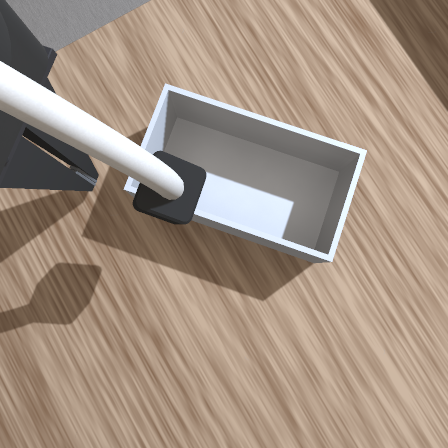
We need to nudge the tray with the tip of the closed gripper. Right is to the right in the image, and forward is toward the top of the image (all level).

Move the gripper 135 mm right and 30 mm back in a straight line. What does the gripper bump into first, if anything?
The tray
